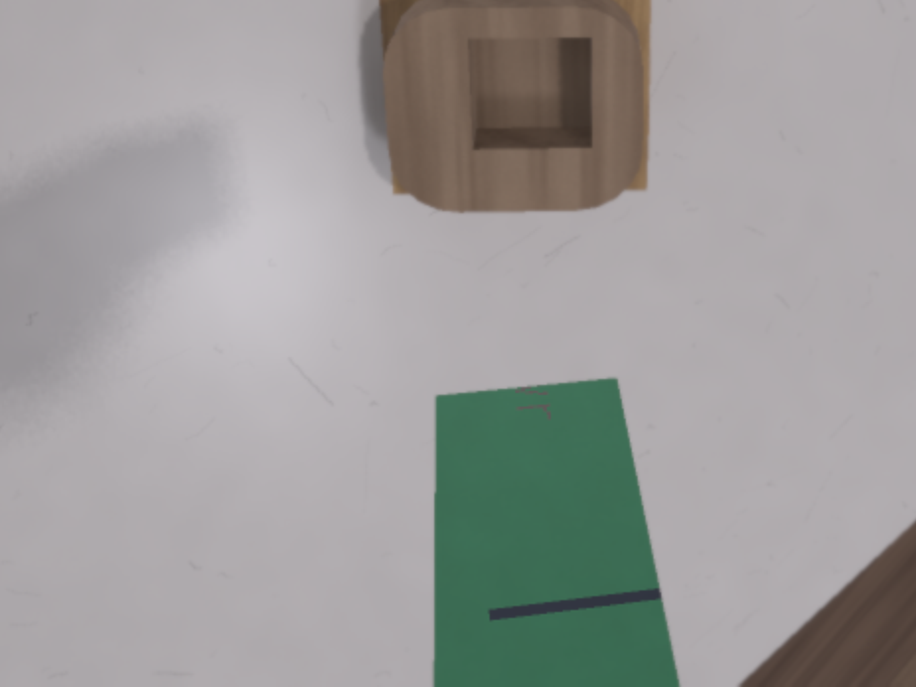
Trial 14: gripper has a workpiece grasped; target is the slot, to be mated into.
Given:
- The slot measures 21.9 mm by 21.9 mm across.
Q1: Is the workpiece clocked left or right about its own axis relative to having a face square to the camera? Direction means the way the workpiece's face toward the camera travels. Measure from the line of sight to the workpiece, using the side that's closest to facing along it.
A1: Right
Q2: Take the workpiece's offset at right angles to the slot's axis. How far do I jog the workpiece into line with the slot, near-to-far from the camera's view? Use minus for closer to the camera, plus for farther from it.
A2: -1.1 mm
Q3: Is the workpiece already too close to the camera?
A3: No
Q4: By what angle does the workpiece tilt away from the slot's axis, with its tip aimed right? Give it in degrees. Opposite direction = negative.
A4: -7
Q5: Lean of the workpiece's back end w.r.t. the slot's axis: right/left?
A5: Right
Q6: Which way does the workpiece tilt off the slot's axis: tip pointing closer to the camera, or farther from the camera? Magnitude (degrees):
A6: 4 degrees closer
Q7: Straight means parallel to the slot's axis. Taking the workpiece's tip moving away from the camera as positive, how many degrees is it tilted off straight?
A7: -4°
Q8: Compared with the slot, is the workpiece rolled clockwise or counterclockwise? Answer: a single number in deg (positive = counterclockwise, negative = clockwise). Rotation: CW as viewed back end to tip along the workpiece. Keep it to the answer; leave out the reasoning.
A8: 0
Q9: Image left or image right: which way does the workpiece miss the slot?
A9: Image right
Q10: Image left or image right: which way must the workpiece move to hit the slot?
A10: Image left
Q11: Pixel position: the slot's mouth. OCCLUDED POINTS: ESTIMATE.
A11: (531, 94)
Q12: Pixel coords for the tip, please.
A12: (529, 453)
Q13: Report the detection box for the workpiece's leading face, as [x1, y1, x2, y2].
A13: [435, 377, 616, 527]
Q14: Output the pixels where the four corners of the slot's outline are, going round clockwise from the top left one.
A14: (467, 38), (591, 37), (592, 147), (472, 149)
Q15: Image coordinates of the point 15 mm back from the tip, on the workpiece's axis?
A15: (541, 581)
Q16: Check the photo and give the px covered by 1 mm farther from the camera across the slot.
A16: 5.0
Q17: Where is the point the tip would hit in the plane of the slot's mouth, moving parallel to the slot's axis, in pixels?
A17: (545, 101)
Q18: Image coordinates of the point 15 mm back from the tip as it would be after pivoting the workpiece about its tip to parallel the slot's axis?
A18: (523, 574)
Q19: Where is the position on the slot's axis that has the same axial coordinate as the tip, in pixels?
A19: (503, 444)
